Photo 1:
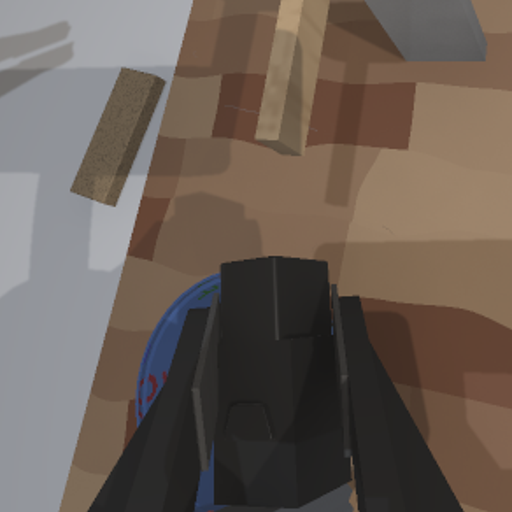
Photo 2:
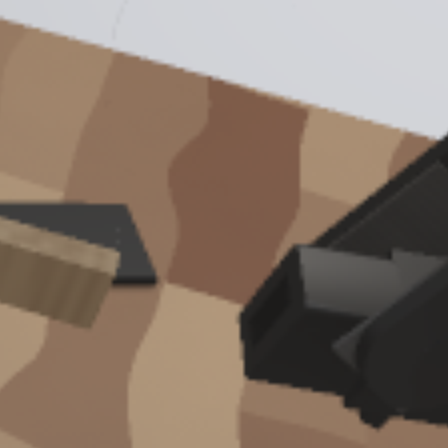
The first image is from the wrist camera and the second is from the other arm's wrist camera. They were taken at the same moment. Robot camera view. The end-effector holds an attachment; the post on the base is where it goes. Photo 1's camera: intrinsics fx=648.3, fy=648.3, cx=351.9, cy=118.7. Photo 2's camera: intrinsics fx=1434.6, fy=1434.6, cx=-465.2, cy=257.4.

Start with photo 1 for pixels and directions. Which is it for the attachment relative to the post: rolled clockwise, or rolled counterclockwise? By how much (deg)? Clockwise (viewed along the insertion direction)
7° counterclockwise

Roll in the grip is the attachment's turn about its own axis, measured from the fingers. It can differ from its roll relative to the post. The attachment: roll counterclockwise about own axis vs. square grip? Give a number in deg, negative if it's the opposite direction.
30

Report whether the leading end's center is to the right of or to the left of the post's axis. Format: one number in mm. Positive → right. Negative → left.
3.1

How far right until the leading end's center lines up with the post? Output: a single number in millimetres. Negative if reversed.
-3.1

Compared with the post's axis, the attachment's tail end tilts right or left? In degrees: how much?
12° right

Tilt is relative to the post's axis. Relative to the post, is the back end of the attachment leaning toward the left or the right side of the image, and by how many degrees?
Toward the right side, 12 degrees

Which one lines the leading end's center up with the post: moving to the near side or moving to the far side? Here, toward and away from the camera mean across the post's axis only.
far side

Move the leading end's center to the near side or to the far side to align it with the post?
far side

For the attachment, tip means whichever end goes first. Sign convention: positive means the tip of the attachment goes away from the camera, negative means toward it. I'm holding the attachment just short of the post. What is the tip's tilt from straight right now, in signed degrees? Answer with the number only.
4

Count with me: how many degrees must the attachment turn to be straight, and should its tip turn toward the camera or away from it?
4 degrees, toward the camera.

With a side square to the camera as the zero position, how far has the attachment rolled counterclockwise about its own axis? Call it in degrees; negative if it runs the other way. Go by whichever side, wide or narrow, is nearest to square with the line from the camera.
33
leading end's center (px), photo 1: [276, 262]
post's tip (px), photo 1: [280, 148]
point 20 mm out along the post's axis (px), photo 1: [262, 247]
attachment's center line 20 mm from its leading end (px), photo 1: [281, 375]
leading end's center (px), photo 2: [269, 312]
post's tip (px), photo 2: [104, 291]
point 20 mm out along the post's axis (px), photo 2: [245, 334]
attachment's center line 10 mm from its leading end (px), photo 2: [339, 324]
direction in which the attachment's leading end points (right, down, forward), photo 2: [-0.98, -0.18, 0.08]
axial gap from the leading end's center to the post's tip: 22.4 mm
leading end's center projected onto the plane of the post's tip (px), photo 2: [112, 265]
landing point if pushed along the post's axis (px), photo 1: [296, 147]

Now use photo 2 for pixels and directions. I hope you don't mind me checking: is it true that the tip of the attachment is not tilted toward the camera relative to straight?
No
